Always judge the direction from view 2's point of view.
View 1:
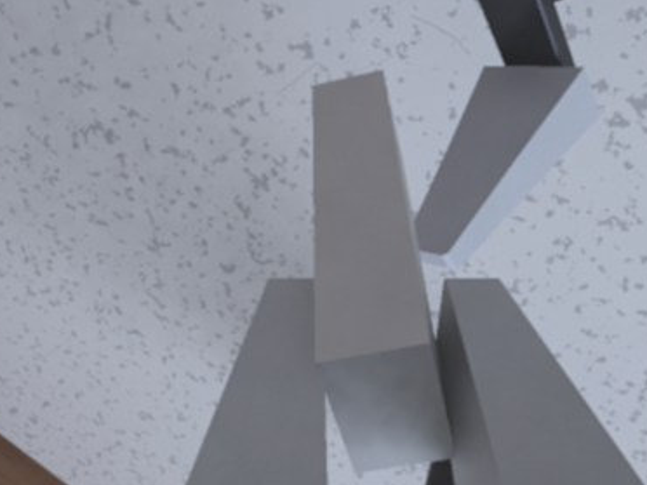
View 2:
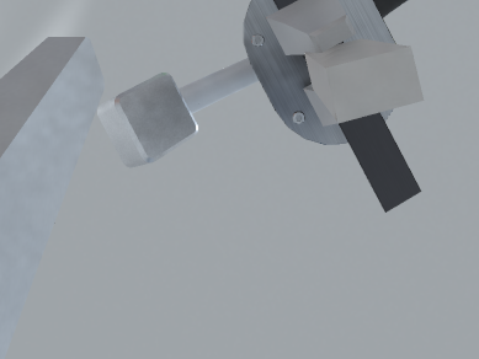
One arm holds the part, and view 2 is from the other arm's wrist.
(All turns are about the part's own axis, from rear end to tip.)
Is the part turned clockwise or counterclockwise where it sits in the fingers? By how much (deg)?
14 deg clockwise
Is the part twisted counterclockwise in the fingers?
no
